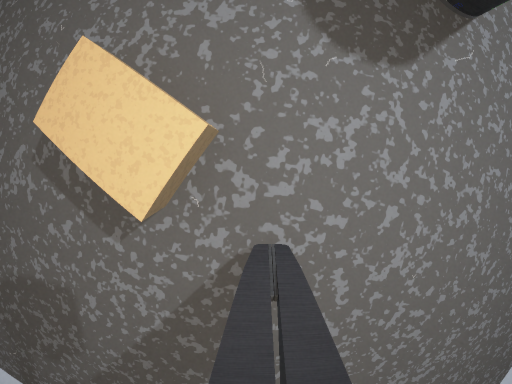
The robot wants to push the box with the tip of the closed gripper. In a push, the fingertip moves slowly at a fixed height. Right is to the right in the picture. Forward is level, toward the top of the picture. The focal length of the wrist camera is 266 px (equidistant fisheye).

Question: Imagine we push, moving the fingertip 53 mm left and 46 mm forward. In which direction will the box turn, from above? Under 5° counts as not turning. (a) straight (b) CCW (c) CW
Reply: a
